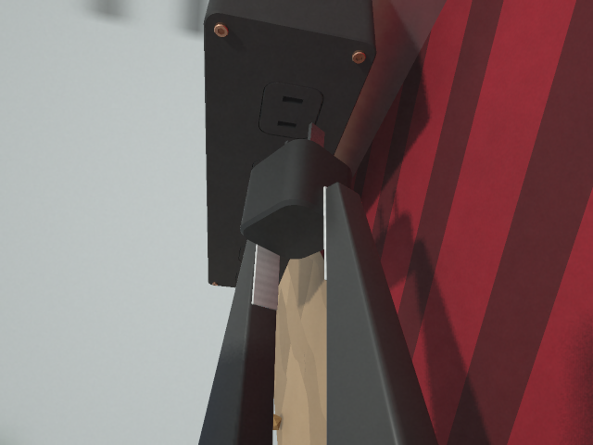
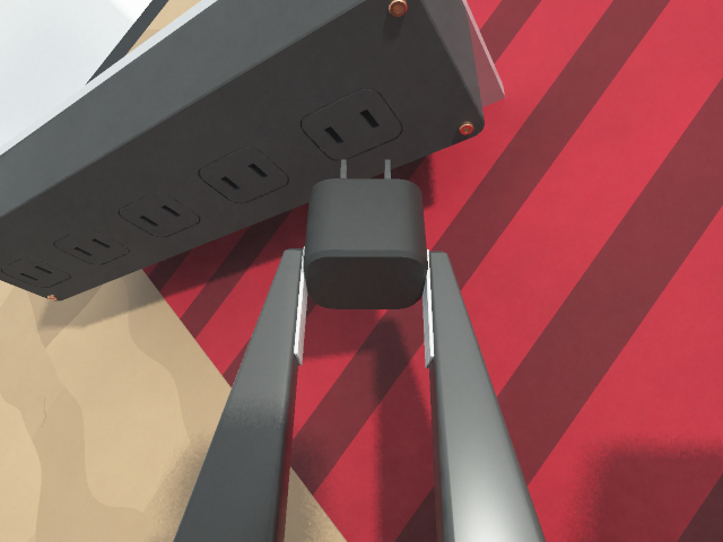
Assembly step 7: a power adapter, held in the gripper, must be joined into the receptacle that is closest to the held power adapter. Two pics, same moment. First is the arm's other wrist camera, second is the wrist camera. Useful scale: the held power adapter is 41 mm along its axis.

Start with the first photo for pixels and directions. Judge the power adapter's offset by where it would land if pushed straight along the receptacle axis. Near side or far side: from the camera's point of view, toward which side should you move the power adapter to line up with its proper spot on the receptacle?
Far side
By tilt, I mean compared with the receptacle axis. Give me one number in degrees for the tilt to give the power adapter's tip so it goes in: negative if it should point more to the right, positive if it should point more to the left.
+2.5°
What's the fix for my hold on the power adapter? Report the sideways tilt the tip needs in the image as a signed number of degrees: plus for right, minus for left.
-2.5°
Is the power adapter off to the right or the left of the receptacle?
It's off to the right.
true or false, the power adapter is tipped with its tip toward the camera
false
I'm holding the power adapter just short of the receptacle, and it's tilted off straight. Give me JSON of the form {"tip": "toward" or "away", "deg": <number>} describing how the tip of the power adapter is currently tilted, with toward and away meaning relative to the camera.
{"tip": "away", "deg": 2.8}
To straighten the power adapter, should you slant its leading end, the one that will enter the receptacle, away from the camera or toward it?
toward
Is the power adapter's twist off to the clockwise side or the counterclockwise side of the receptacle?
clockwise
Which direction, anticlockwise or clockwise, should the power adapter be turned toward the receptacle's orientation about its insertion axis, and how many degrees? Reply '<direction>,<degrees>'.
anticlockwise,31.8
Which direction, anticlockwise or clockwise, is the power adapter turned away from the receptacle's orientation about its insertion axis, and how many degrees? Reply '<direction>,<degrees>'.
clockwise,31.8
